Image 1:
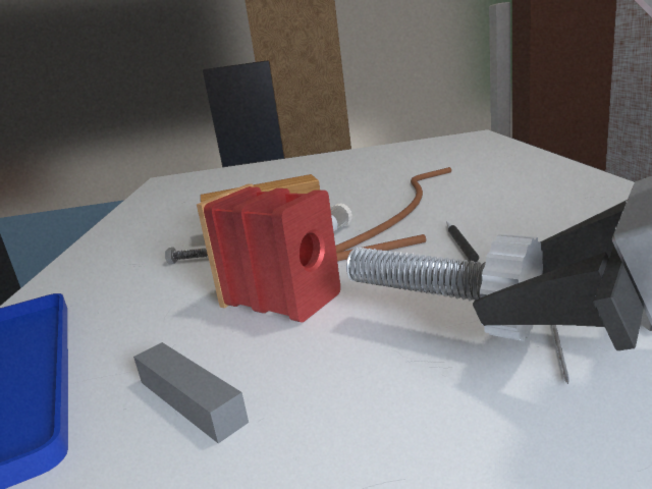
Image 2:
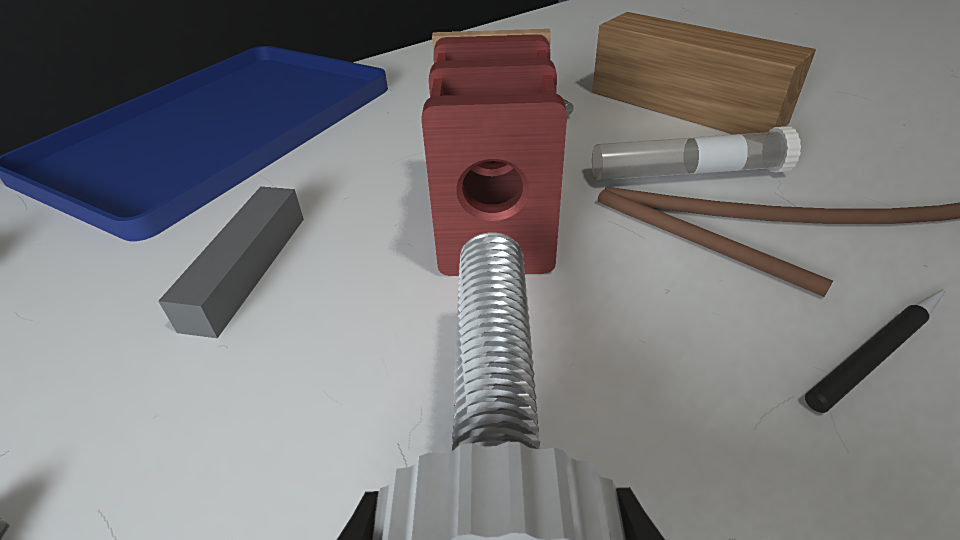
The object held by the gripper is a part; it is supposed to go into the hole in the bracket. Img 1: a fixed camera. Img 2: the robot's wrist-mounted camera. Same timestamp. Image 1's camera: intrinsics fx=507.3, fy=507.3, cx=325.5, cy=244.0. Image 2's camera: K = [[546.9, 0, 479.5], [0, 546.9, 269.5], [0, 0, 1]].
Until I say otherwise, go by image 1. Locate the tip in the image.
[354, 264]
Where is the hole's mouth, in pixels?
[312, 250]
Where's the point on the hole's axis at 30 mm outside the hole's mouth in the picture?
[355, 256]
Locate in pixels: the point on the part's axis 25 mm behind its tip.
[394, 269]
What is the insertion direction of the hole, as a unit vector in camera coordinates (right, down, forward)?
[-0.82, -0.10, 0.57]
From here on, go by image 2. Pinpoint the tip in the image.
[491, 256]
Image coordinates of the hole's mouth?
[492, 191]
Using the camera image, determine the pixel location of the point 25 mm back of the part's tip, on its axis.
[492, 313]
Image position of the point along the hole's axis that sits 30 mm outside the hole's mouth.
[494, 245]
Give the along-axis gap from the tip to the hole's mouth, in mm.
29.8
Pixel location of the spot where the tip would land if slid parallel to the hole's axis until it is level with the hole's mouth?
[490, 201]
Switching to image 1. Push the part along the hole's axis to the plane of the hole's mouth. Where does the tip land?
[312, 258]
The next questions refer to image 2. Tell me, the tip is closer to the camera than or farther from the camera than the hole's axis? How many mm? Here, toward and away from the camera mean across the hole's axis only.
4.4 mm farther
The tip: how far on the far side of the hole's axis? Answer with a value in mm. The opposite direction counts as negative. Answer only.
4.4
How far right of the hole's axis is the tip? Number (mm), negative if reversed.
-0.9
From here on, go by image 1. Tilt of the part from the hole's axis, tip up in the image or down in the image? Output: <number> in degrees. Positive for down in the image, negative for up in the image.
0
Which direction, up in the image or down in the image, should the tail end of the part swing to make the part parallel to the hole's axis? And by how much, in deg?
0°
